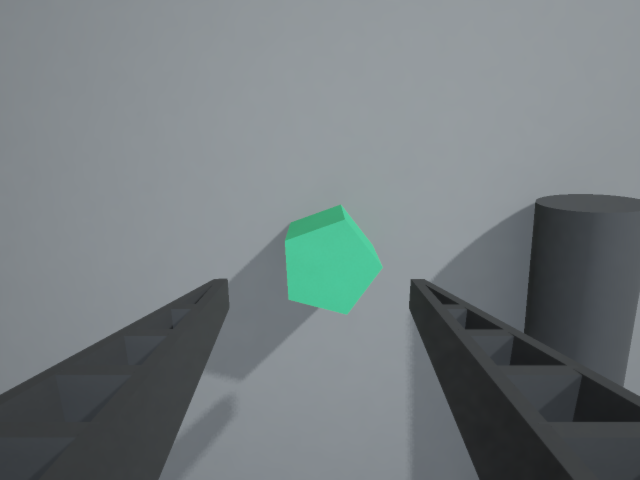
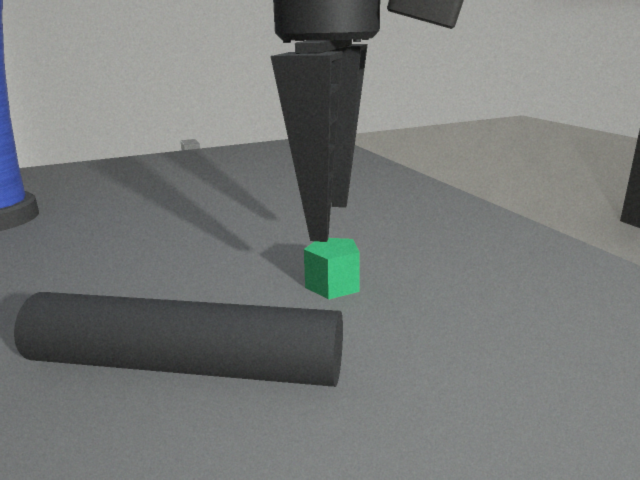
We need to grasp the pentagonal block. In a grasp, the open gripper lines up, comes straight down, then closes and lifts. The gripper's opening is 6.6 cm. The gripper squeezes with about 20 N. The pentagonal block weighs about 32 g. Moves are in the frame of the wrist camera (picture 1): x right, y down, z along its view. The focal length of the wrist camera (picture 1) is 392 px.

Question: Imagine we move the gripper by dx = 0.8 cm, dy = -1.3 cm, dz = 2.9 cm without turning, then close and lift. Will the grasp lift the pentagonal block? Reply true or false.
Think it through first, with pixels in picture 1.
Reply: Open fingertips: (261, 254) and (411, 255)
Their height above the table: 1.9 cm
Way in: clear.
The fingers overlap it by 1.3 cm from their tips.
Width at the pads: 3.8 cm
Once gripped, the pads press on it head-on.
Weight: about 32 g
Center of mass: (328, 257), 0.3 cm horizontally from the middle of where it's gripped
The pads can hold that.
Answer: true
